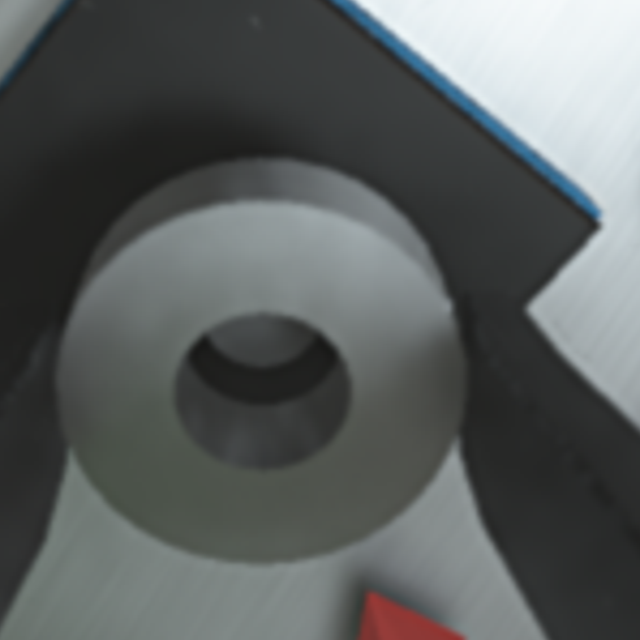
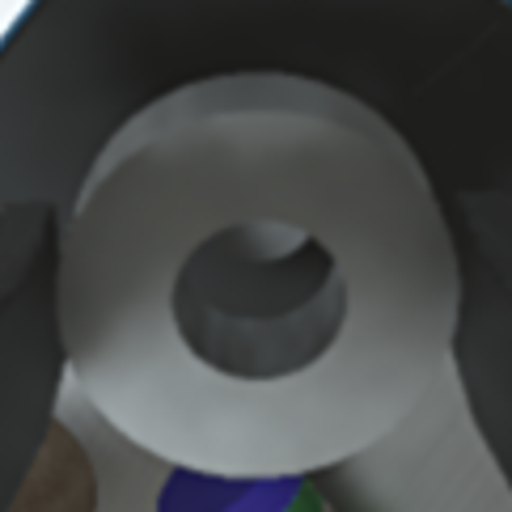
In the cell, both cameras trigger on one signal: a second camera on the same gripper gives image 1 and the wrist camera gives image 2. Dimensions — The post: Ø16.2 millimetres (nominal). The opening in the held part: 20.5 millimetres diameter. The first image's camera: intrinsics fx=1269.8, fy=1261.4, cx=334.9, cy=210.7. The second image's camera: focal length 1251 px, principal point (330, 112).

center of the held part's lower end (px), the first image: (263, 334)
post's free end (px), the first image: (262, 311)
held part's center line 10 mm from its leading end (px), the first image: (263, 370)
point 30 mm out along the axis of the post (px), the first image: (264, 417)
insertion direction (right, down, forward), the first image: [-0.06, -0.32, 0.95]
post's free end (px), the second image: (257, 207)
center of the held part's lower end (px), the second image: (257, 248)
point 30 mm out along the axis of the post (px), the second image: (259, 311)
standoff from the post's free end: 10 mm
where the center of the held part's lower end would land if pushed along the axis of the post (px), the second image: (257, 216)
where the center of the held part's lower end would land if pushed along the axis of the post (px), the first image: (262, 302)

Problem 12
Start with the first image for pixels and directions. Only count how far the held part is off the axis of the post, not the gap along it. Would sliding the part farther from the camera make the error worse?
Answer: No

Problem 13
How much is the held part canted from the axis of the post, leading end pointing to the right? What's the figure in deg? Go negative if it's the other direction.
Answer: 1

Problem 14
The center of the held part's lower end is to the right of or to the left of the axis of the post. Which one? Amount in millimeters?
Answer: 0 mm
